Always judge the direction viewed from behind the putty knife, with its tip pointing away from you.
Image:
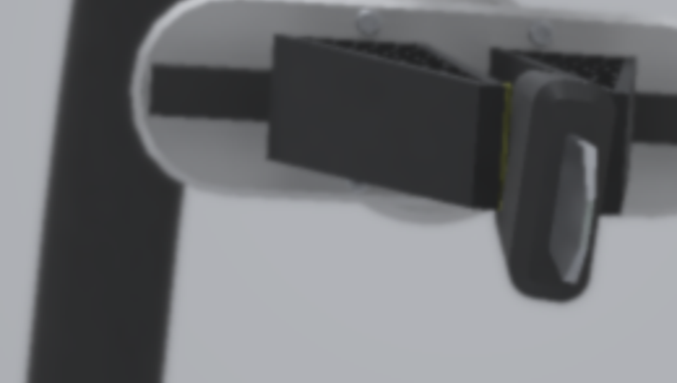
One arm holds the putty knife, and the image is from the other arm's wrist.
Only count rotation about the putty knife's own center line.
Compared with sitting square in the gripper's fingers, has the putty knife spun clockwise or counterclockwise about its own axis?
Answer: Counterclockwise
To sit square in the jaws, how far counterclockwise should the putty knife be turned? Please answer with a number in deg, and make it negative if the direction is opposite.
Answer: -5
